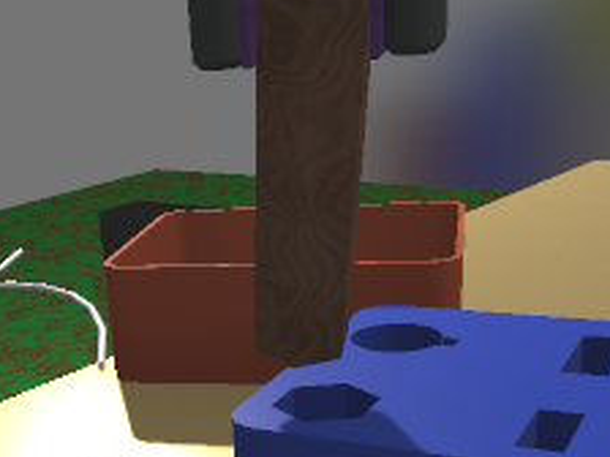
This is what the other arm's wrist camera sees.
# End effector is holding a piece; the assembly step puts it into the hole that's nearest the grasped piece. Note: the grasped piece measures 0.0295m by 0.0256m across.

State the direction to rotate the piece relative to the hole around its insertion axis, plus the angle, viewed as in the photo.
clockwise, 14°
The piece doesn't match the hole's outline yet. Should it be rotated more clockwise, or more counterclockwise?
It should be rotated more clockwise.
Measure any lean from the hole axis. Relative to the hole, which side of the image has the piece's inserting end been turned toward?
Left
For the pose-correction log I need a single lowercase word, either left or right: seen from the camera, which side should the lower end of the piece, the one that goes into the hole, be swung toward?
right
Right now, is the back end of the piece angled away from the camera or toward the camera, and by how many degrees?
Toward the camera, 19 degrees
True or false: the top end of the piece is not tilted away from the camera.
True
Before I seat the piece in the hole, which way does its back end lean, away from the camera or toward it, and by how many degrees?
Toward the camera, by 19 degrees.
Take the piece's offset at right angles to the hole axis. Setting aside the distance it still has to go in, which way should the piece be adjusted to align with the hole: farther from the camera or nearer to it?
Nearer
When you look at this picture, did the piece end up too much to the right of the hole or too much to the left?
left
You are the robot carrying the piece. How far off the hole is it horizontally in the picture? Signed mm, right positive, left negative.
-6.5 mm
